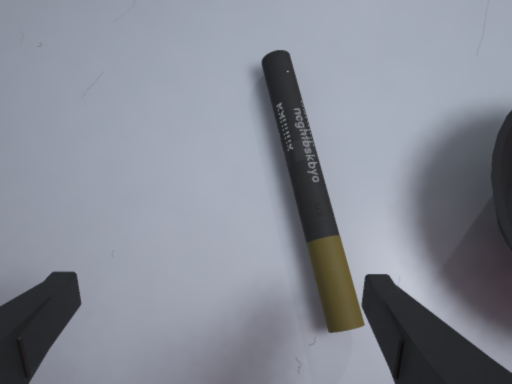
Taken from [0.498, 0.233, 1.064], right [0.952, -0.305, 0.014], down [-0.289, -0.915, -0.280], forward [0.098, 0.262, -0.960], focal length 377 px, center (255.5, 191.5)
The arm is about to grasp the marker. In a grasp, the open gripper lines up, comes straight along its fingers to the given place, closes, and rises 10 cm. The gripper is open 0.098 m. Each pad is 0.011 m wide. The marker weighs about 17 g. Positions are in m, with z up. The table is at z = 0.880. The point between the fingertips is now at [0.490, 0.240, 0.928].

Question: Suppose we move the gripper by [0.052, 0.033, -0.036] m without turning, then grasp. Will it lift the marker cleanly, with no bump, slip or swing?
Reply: Yes
